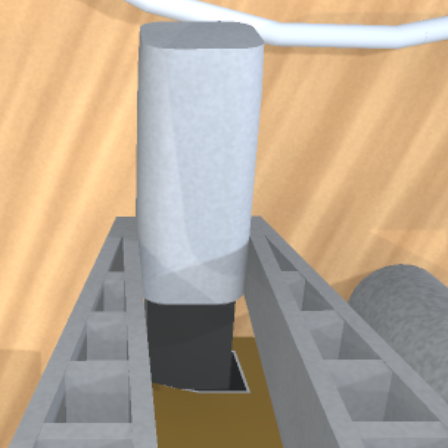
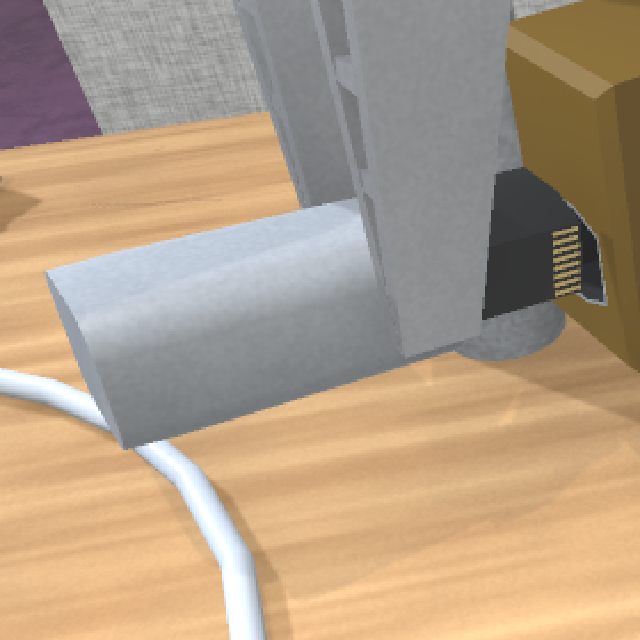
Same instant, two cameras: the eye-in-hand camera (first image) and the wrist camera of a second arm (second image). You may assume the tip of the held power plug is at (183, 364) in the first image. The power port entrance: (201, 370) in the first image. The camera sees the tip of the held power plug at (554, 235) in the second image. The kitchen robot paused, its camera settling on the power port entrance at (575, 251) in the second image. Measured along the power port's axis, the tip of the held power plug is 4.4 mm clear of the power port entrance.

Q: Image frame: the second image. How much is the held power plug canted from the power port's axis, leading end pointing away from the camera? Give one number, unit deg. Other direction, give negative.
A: 5
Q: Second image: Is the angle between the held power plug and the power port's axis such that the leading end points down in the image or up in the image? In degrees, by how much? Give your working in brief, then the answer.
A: Leading end at (554, 235)
50 mm back along its center line: (131, 349)
If it were straight, that would be at (147, 390)
The difference has a component of 42.9 px up in the image
At about 10.15 px/mm, that's 42.9 / 10.15 = 4.2 mm
Its back end leans asin(4.2 / 50) = 5° that way, so its leading end points down in the image
So: down, 5°
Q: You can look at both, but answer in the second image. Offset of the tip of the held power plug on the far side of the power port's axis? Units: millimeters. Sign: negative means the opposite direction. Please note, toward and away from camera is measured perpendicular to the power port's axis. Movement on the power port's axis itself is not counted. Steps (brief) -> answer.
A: The second image: leading end at (554, 235), power port at (575, 251)
The first image: leading end at (183, 364), power port at (201, 370)
Let g be the gap along the axis, d the offset away from the second image's camera, and s the offset downward in the second image
s ≈ -2.7 mm
In the second image it looks 1.6 mm out along the axis: 0.92 g + 0.38 d = 1.6
In the first image it looks -3.0 mm across the axis (right is positive): 0.75 d - 0.66 s = -3.0
Solving: g = 4.4 mm, d = -6.4 mm
So: -6.4
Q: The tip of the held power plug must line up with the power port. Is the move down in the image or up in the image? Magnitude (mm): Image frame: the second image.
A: down, 2.7 mm
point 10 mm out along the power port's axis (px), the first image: (205, 318)
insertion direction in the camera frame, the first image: [-0.02, 0.94, 0.34]
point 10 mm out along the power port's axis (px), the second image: (507, 277)
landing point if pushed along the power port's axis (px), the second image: (585, 224)
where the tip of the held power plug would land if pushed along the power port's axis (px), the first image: (182, 388)
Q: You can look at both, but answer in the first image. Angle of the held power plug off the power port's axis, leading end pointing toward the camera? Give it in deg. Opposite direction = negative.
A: -7
